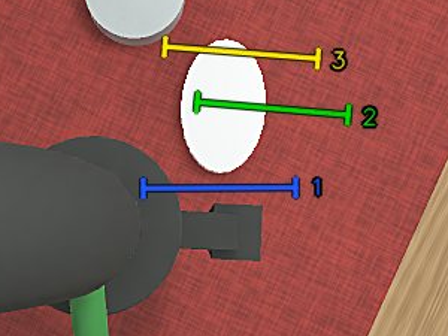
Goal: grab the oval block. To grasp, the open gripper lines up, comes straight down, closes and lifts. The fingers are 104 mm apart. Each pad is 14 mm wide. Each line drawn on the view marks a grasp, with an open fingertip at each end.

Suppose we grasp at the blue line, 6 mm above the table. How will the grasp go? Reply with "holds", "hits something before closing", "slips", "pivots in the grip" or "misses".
misses
